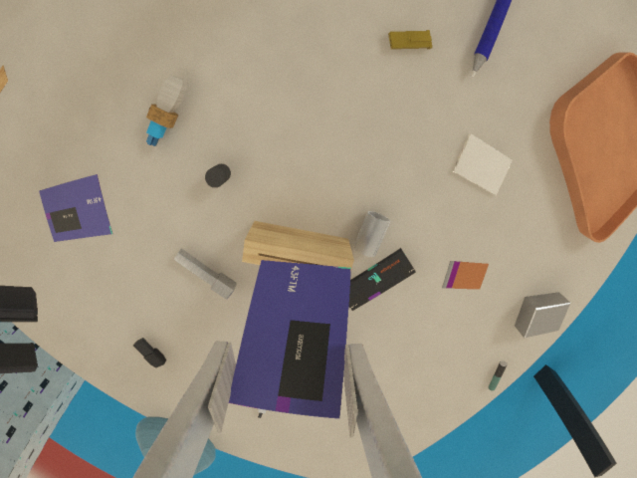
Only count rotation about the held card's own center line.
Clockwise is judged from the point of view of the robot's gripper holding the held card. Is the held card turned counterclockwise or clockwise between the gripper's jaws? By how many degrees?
counterclockwise, 2°
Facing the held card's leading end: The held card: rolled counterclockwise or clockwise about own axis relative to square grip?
clockwise
